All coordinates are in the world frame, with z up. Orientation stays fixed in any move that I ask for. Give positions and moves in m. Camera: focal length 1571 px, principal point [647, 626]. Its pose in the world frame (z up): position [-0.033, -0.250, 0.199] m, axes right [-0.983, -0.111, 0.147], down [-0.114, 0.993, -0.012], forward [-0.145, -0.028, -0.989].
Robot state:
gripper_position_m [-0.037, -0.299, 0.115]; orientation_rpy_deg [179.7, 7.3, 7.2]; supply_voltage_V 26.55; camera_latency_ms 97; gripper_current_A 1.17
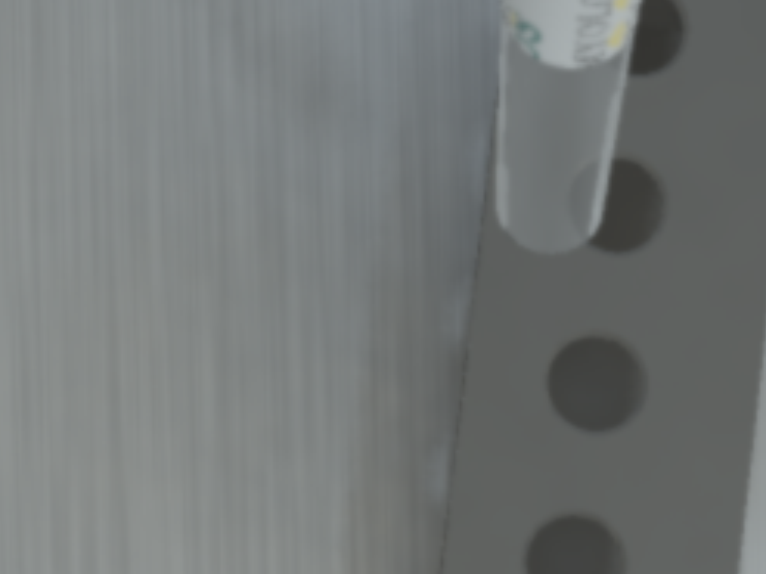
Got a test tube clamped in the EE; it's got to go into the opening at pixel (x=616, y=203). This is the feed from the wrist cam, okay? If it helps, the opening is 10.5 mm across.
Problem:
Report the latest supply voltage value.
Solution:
26.55 V
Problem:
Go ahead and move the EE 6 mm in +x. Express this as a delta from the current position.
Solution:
[0.006, 0.000, 0.000]
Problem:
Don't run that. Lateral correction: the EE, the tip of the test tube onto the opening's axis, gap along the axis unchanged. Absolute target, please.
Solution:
[-0.046, -0.311, 0.115]
